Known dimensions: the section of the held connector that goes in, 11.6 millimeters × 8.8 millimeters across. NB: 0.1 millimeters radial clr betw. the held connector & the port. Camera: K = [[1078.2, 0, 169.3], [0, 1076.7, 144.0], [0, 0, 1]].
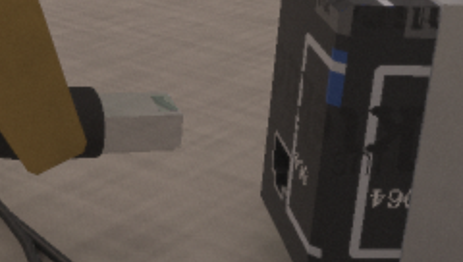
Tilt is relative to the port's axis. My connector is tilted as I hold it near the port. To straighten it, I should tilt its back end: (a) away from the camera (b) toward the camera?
a
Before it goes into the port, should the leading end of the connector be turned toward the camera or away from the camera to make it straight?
toward
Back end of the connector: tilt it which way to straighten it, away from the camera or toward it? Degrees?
Away from the camera, 7°
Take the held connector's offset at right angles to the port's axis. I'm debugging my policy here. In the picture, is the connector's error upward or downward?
Upward
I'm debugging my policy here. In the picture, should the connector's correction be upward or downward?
Downward
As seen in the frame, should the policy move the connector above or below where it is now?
Below
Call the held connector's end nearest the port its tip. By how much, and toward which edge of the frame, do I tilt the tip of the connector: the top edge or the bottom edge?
3° toward the bottom edge
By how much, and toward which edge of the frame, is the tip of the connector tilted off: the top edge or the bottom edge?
3° toward the top edge
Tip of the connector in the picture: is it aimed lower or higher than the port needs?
higher
